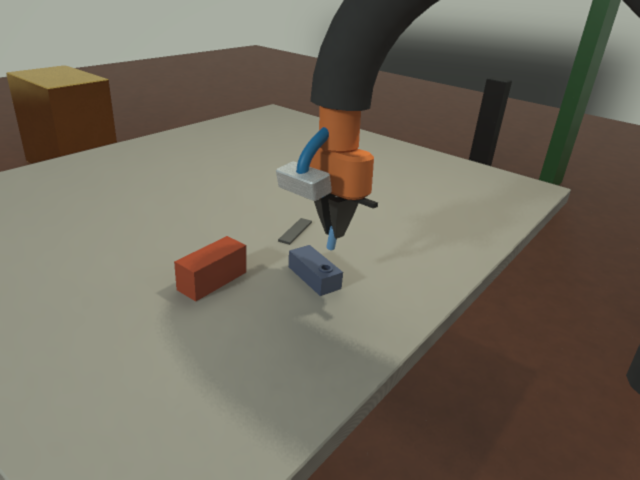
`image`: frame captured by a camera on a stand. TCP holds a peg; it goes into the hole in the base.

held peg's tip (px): [330, 247]
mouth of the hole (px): [325, 267]
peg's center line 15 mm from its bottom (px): [332, 239]
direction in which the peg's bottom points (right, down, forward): [-0.13, 0.75, 0.64]
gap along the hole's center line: 25.8 mm
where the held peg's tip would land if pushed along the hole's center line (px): [329, 264]
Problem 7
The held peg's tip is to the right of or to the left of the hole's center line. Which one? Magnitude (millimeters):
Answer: 3.6 mm right
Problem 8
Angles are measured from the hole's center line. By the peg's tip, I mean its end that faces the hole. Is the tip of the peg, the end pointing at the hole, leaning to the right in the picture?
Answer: No
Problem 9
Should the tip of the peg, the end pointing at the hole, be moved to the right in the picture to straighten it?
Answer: Yes
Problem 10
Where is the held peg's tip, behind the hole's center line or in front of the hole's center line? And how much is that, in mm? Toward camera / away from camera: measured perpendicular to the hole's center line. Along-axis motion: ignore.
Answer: Can't tell exactly from this view: somewhere between 3.0 mm behind and 14.0 mm behind. A closer look or another angle would help.
